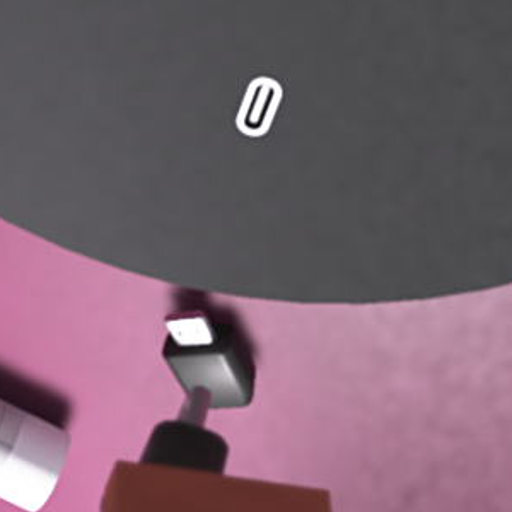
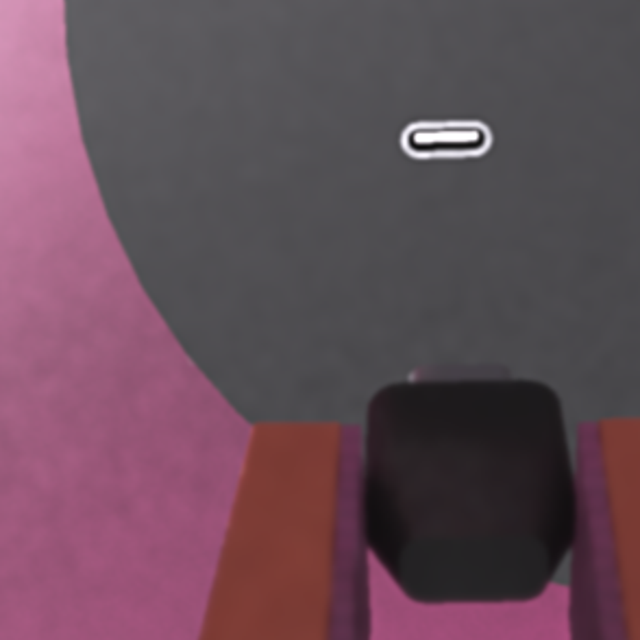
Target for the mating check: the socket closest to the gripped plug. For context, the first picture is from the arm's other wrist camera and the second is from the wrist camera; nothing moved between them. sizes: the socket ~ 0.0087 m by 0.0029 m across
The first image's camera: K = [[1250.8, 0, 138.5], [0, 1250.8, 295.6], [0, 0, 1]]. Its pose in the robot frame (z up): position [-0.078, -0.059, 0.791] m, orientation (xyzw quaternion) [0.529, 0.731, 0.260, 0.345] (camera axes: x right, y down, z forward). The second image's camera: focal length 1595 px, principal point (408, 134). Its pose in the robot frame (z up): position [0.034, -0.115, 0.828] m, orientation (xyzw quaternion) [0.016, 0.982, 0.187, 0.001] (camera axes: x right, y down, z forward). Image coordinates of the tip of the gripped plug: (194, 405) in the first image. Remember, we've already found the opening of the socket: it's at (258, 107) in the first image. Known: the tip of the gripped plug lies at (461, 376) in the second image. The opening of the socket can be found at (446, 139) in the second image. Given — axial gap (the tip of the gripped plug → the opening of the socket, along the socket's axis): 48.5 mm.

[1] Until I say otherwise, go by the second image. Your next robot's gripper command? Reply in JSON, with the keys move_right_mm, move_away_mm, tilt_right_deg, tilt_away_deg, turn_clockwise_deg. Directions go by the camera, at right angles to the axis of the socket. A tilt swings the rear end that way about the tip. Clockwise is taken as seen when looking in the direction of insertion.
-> {"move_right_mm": 0.1, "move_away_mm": -1.4, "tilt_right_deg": 0, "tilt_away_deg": 0, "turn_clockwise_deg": -1}
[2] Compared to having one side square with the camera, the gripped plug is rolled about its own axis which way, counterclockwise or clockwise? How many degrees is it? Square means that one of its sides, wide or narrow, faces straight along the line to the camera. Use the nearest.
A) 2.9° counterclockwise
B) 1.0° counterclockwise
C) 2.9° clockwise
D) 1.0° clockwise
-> C
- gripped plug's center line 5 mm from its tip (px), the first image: (184, 443)
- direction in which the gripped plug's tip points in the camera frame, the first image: [0.23, -0.74, 0.63]
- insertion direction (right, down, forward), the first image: [0.23, -0.74, 0.63]
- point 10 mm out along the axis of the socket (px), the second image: (448, 175)
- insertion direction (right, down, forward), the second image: [0.00, -0.37, 0.93]
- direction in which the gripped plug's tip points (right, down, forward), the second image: [0.00, -0.37, 0.93]
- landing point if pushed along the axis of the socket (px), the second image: (445, 151)
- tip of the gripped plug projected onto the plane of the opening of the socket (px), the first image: (268, 110)
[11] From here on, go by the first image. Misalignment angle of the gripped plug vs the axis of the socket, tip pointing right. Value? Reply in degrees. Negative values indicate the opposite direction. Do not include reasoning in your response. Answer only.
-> 0.0
